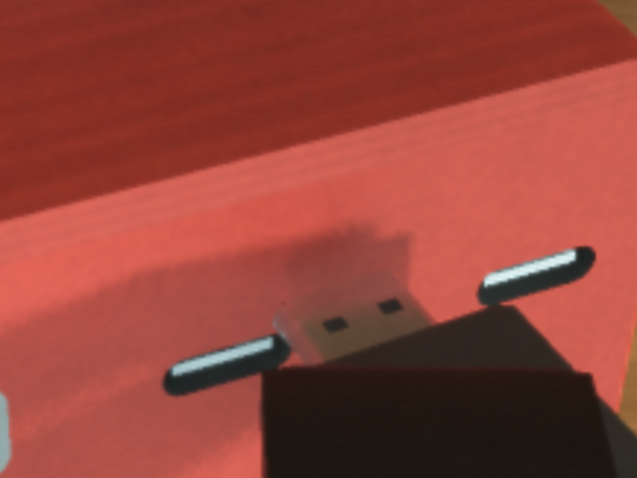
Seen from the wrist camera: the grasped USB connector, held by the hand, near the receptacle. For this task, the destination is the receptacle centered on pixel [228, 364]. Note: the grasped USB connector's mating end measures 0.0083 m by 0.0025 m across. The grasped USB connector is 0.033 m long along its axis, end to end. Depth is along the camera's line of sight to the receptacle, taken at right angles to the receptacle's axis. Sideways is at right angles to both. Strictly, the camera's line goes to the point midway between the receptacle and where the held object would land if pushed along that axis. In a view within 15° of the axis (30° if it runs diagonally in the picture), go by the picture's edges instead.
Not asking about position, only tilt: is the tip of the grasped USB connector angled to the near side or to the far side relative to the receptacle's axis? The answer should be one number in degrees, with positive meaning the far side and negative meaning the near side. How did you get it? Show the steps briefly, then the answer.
Tip at (332, 298)
10 mm back along its center line: (422, 403)
If it were straight, that would be at (414, 404)
The difference has a component of 4.1 px to the far side
At about 11.17 px/mm, that's 4.1 / 11.17 = 0.4 mm
Its tail end leans asin(0.4 / 10) = 2° that way, so its tip points to the near side
Answer: -2

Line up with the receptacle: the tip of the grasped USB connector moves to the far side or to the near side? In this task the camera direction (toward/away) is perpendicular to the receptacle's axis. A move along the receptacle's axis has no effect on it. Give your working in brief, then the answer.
Tip at (332, 298), receptacle at (228, 364)
Gap along the axis ≈ 2.7 mm
Pushed straight in, it lands at (312, 271)
Its miss has a component of 26.6 px to the near side
Scale that way ≈ 11.21 px/mm
Offset = 26.6 / 11.21 = 2.4 mm
Answer: Far side

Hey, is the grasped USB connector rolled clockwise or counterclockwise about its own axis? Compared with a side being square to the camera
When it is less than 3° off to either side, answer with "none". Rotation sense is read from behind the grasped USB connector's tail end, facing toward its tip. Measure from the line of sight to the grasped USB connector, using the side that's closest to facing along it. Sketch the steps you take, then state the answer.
Across its tip, its midline runs from (271, 318) to (392, 278)
Square to the camera, that would run from (279, 342) to (386, 253)
So it's rolled about 32° clockwise
Answer: Clockwise

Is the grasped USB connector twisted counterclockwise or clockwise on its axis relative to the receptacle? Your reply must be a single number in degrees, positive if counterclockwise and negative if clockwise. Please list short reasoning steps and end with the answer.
Across its tip, its midline runs from (271, 318) to (392, 278)
Matched to the receptacle, that would run from (271, 318) to (392, 278)
So it's rolled about 0°
Answer: 0
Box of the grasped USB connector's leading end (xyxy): [271, 267, 393, 328]
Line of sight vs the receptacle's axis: 48°
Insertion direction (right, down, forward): [-0.39, -0.61, 0.68]
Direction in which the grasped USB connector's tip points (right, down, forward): [-0.44, -0.61, 0.66]
